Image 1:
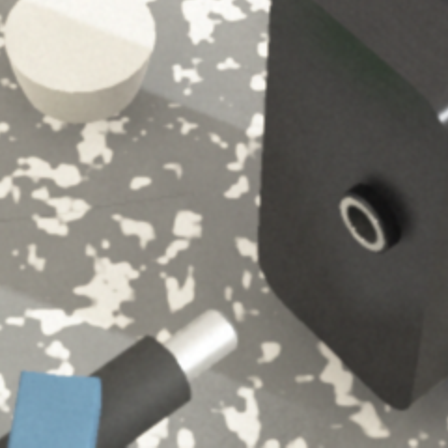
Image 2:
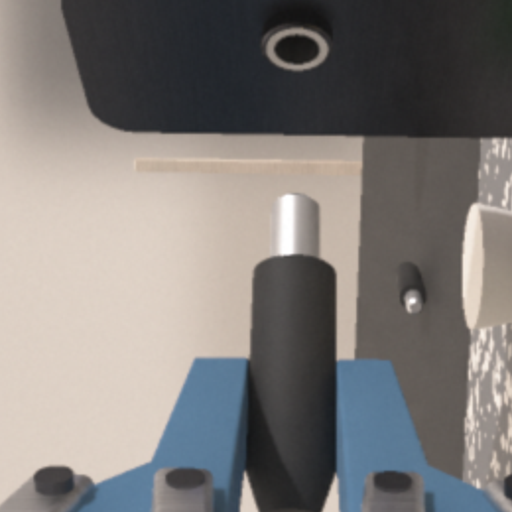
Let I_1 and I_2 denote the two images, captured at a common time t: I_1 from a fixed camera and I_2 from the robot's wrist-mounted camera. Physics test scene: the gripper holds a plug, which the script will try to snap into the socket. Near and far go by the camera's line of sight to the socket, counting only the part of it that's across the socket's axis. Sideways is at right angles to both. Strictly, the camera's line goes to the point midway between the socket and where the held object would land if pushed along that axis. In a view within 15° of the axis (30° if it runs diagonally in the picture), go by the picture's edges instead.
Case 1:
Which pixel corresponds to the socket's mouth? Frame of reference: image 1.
[362, 224]
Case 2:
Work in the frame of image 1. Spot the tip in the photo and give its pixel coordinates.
[226, 325]
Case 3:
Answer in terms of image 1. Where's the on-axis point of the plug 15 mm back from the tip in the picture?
[162, 372]
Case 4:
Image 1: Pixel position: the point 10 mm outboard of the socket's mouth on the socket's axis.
[322, 252]
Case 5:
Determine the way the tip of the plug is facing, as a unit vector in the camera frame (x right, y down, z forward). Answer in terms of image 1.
[0.78, -0.46, 0.42]
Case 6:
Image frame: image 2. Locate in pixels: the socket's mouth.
[297, 49]
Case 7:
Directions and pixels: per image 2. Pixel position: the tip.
[295, 202]
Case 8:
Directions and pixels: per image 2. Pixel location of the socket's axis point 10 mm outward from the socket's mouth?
[296, 93]
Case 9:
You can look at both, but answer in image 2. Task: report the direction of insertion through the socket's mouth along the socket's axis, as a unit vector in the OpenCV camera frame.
[0.02, -0.90, 0.44]
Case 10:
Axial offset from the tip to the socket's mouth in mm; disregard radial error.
33 mm
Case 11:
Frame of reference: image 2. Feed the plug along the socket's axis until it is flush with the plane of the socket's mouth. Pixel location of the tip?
[298, 47]
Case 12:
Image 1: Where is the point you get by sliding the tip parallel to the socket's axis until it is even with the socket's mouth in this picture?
[363, 227]
